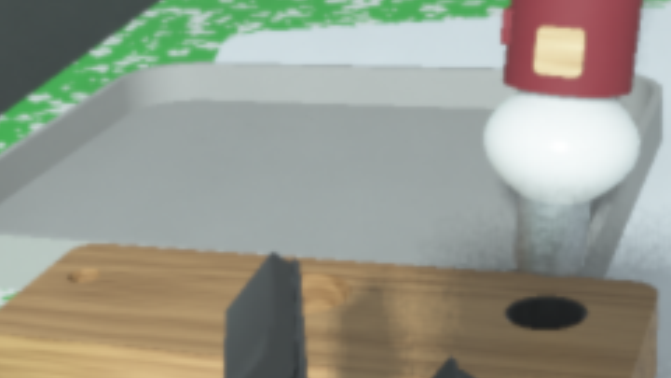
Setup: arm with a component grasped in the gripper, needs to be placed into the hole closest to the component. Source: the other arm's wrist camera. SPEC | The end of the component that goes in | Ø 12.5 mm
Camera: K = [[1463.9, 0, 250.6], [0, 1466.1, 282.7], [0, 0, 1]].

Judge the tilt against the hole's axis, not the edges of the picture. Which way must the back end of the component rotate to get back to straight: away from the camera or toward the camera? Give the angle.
Toward the camera, 8°

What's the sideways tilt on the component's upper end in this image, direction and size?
Right, 6°

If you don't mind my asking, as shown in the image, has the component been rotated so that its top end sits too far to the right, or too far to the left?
Its top end sits 6° too far to the right.

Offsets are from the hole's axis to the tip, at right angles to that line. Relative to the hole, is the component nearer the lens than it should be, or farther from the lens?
Nearer

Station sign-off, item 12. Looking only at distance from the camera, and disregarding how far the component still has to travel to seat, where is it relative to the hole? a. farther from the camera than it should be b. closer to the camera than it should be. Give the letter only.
b
